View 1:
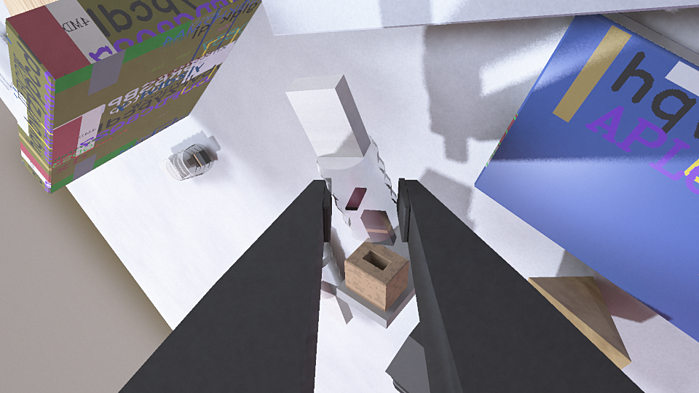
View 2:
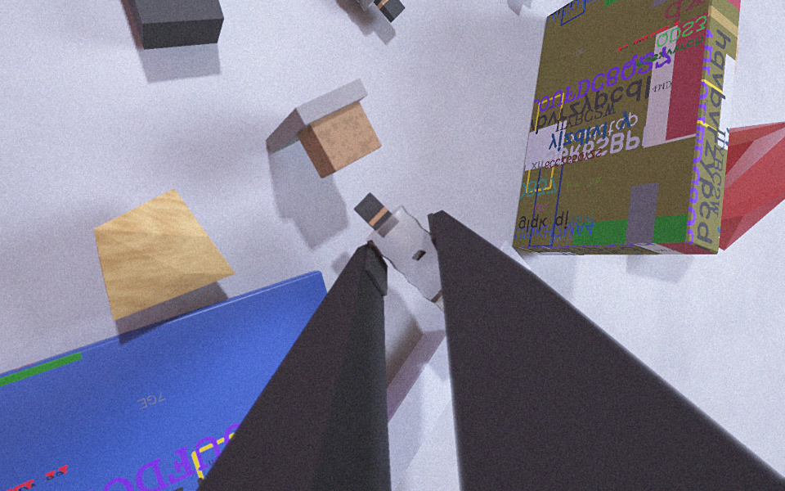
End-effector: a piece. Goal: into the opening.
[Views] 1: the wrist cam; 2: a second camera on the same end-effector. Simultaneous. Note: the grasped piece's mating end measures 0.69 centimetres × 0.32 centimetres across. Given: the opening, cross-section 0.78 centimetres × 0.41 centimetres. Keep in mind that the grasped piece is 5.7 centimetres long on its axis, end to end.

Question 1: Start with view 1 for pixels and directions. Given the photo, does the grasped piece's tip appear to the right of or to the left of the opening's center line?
right
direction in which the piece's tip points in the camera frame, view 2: [-0.71, -0.70, -0.13]
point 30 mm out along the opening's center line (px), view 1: x=378, y=191
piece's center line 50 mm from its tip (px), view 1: x=325, y=107
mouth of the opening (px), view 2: x=351, y=163
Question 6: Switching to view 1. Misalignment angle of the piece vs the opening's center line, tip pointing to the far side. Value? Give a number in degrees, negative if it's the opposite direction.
1
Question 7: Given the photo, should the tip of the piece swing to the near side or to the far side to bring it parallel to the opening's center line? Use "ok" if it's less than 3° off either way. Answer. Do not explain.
ok
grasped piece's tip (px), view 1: x=384, y=241
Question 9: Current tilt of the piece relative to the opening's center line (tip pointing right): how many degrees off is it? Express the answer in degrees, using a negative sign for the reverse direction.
17
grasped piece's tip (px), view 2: x=361, y=200
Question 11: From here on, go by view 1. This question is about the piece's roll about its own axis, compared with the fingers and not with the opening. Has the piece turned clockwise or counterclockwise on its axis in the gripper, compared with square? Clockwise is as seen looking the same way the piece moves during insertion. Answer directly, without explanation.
clockwise
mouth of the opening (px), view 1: x=376, y=260
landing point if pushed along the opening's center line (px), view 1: x=384, y=263
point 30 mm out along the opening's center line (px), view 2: x=398, y=251
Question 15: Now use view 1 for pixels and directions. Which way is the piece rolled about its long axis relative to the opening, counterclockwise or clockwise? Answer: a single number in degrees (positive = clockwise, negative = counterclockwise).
-16
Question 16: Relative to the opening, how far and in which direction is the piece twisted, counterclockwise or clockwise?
It's twisted 16° counterclockwise.
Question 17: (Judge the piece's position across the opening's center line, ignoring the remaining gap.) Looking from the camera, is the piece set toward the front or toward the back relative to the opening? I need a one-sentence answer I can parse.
It is set toward the front.
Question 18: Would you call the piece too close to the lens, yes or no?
Yes
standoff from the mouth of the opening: 1.1 cm
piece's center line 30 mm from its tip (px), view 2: x=432, y=270
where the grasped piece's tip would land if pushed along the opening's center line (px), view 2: x=343, y=167
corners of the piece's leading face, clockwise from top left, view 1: x=376, y=236, x=397, y=237, x=393, y=246, x=373, y=244
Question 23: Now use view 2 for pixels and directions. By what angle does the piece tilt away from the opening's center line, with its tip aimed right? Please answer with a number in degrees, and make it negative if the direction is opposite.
-17
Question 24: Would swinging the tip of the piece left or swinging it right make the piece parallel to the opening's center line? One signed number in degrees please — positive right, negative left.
17
